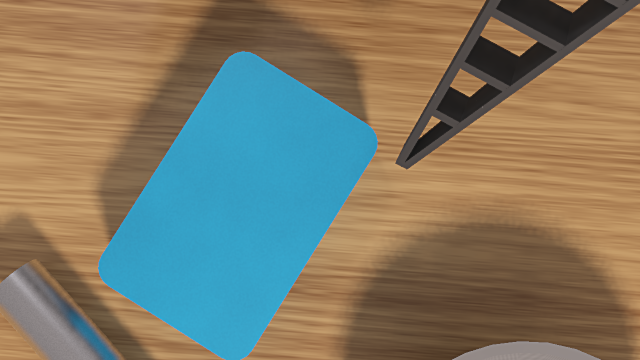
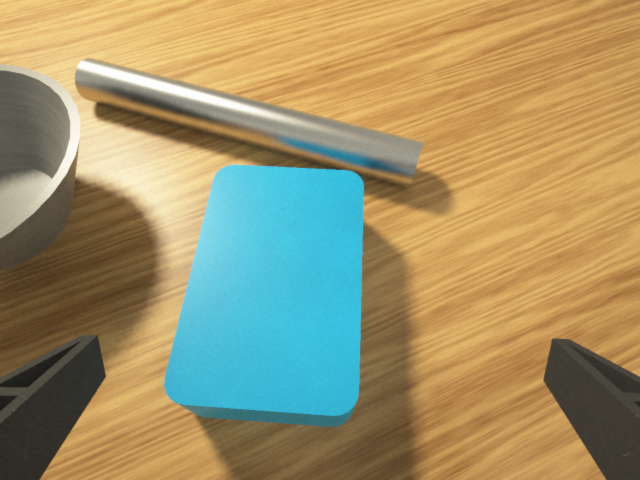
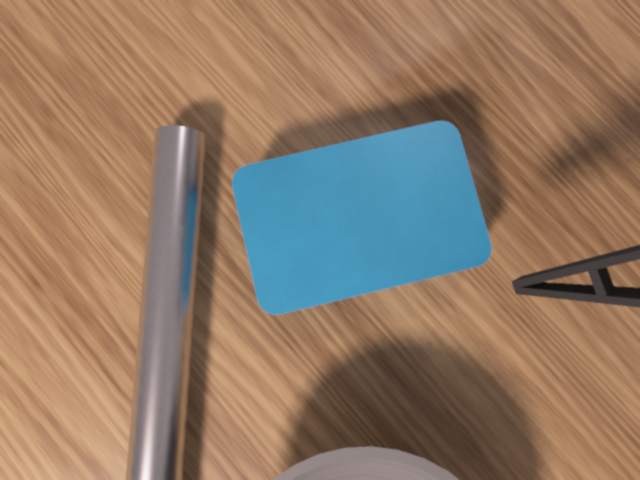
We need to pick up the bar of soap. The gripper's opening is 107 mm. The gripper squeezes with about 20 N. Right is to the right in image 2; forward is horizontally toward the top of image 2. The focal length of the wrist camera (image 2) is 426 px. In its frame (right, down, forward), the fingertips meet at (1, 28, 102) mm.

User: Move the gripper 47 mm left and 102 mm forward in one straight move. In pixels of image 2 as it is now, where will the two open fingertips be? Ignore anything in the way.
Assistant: (45, 73) and (341, 74)

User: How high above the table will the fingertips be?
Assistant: 54 mm

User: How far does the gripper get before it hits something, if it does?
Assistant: All the way
